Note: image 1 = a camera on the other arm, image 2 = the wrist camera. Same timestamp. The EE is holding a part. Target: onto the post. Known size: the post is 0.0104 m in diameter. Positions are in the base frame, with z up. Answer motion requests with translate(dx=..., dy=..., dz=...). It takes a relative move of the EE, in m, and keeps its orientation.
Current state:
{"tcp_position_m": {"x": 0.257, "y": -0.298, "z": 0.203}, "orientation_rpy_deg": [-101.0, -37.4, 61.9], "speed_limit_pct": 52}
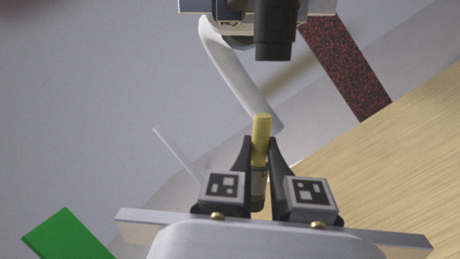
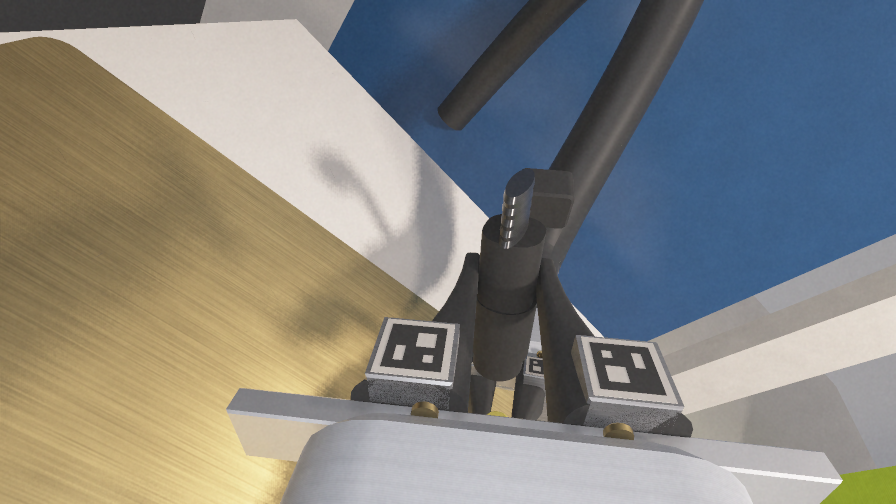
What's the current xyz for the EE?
{"x": 0.257, "y": -0.298, "z": 0.203}
